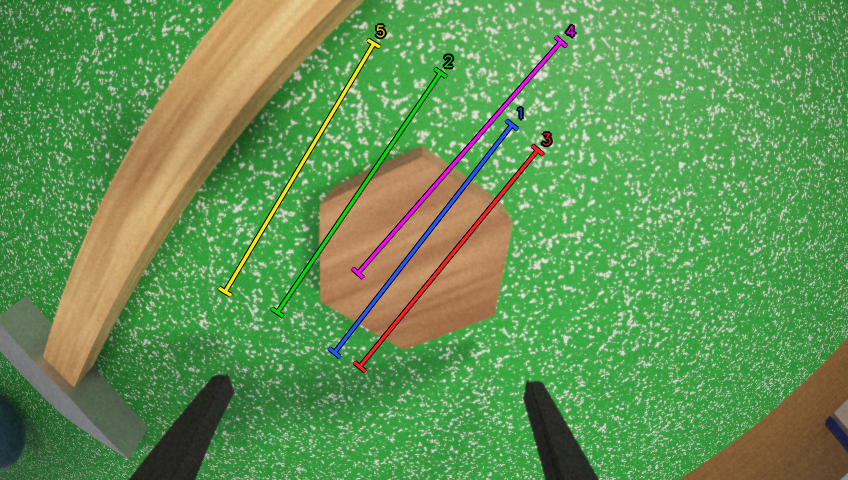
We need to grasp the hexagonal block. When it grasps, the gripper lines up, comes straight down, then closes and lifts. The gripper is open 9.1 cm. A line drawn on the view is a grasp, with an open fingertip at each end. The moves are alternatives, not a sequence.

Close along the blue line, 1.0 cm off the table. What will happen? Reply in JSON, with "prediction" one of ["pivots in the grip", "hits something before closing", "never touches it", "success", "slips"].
{"prediction": "success"}

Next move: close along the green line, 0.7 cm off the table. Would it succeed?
No.

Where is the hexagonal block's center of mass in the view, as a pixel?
[412, 250]

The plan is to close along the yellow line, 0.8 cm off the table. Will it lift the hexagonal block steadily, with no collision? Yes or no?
No

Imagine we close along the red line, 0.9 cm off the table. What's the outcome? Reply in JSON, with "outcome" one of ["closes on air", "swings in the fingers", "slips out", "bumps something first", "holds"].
{"outcome": "holds"}
